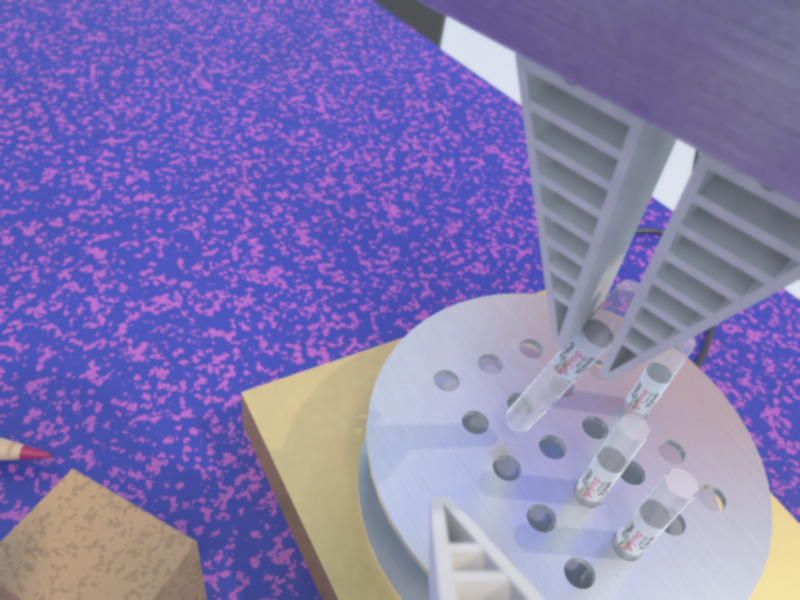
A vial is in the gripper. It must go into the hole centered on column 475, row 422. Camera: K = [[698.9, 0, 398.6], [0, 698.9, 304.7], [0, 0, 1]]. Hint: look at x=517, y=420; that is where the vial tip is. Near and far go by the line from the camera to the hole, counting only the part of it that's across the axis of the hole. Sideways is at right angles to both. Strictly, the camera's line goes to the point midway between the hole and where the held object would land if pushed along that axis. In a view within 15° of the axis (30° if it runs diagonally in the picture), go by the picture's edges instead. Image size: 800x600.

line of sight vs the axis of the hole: 36.2 degrees
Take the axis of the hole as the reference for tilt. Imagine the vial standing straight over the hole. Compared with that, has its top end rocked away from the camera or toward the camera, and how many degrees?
Toward the camera, 3.1 degrees.
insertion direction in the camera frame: [-0.13, 0.68, 0.72]
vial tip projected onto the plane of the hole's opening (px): x=509, y=438
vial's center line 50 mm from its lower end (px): x=596, y=335
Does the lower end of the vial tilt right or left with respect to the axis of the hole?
left
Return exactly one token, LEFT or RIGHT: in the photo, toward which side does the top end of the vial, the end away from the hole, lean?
RIGHT
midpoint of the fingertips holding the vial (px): x=599, y=340
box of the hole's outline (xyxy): [461, 410, 489, 434]
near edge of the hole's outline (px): x=470, y=432
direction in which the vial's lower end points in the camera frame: [-0.27, 0.56, 0.78]
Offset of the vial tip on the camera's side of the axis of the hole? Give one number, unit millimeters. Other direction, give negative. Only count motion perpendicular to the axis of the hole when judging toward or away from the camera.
0
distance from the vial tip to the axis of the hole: 12 mm
